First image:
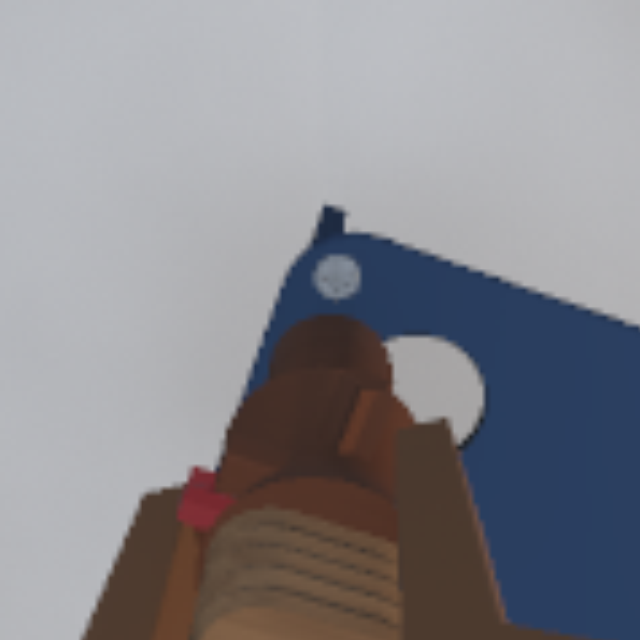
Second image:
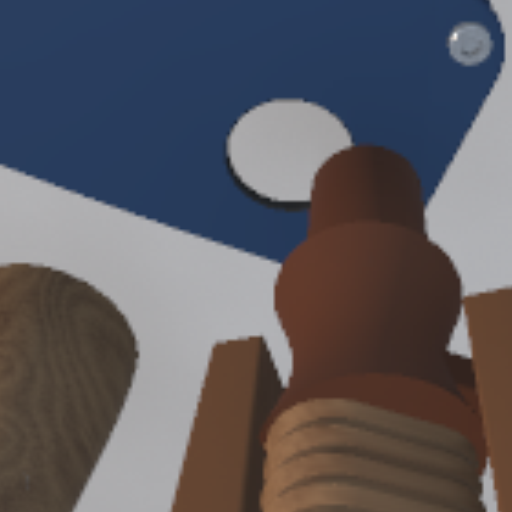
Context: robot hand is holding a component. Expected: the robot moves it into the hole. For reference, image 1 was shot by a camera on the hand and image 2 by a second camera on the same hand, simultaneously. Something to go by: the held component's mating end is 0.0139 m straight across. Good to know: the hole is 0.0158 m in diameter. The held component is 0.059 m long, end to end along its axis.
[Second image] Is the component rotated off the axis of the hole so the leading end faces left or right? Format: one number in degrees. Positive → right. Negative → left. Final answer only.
1
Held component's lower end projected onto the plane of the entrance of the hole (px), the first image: (331, 366)
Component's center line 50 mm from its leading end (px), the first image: (312, 611)
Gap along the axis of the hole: 0.6 mm
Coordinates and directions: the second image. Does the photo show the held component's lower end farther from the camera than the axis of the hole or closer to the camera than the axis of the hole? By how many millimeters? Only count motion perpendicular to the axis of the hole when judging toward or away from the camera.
Farther, 4.3 mm
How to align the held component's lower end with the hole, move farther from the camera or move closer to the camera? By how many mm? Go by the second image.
Closer, 4.3 mm
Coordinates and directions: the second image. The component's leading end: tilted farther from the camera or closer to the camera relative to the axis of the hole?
Farther
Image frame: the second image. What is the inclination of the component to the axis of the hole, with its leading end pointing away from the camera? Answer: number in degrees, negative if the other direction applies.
4
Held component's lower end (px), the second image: (366, 191)
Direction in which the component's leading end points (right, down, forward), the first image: [0.00, -0.19, 0.98]
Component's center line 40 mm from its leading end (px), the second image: (371, 414)
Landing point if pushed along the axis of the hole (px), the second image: (366, 188)
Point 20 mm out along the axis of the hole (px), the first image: (418, 472)
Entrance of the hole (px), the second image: (290, 157)
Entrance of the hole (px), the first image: (416, 401)
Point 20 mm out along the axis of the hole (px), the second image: (280, 257)
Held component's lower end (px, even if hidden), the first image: (330, 368)
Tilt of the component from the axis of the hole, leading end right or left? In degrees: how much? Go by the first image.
Left, 1°
